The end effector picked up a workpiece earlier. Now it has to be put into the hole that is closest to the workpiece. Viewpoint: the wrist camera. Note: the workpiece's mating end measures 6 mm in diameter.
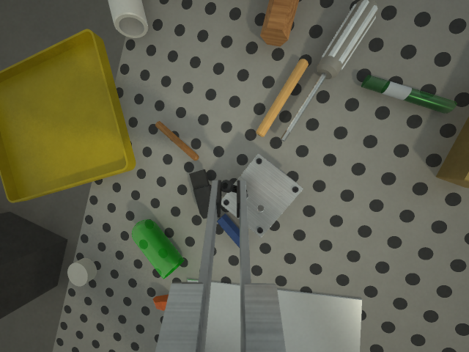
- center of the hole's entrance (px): (244, 195)
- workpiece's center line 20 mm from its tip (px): (233, 188)
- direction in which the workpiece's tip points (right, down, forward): [0.48, 0.21, 0.85]
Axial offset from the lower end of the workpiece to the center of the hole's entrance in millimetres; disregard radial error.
Unclear from nearly end-on: probably 0 to 14 mm. A side view would help.
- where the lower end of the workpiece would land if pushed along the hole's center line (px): (245, 190)
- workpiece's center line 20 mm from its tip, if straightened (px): (241, 196)
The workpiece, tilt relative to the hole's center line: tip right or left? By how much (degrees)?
18.7° right
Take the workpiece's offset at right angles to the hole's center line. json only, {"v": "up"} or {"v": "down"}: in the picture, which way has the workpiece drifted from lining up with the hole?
{"v": "up"}
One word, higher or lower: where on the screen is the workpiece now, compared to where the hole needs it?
higher
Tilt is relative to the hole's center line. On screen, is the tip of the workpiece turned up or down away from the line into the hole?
down
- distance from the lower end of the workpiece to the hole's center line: 5.3 mm
